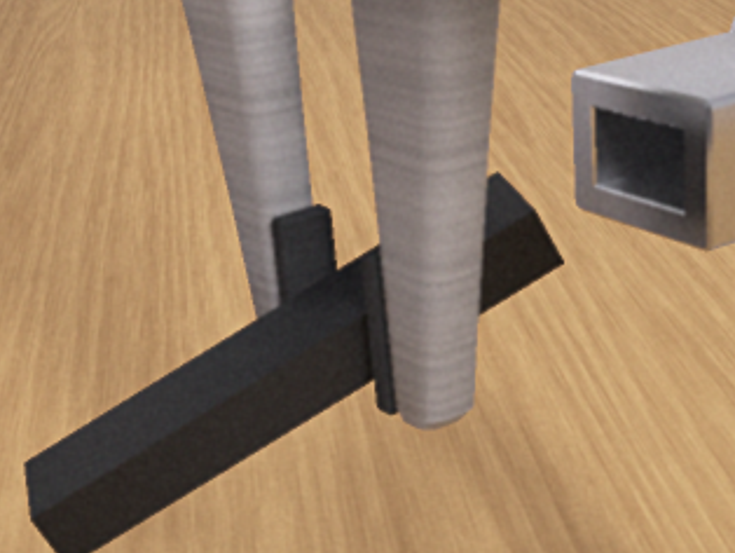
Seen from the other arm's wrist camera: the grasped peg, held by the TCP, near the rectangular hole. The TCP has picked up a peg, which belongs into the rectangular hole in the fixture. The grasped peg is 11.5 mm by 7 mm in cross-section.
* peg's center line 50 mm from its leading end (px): x=120, y=468
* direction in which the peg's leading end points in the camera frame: [0.85, -0.53, -0.03]
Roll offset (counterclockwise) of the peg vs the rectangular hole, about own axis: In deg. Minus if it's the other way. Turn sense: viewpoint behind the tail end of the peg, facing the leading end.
1
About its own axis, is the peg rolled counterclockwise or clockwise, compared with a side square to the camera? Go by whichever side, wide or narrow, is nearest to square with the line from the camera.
clockwise
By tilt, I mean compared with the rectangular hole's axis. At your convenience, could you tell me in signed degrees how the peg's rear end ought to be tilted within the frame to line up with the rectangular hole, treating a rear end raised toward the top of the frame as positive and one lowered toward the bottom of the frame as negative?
+15°
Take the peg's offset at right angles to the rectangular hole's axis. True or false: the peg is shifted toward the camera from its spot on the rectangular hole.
False
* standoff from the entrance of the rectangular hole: 10.6 mm
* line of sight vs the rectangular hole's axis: 49 deg
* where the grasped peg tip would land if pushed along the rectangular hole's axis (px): x=609, y=192
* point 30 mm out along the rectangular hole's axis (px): x=399, y=226
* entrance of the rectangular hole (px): x=636, y=158
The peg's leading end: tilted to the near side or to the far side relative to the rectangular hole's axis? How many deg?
near side, 30 deg
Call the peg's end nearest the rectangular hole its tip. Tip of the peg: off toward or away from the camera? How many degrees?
Toward, 30°
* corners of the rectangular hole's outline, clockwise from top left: x=592, y=107, x=682, y=130, x=683, y=212, x=594, y=185
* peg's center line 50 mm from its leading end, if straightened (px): x=95, y=344
